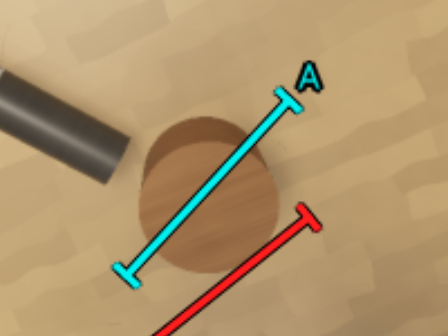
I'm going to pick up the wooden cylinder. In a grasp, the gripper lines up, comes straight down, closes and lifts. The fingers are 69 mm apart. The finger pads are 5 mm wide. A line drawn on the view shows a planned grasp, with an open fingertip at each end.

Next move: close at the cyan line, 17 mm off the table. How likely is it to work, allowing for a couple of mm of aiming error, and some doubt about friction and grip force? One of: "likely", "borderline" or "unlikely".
likely
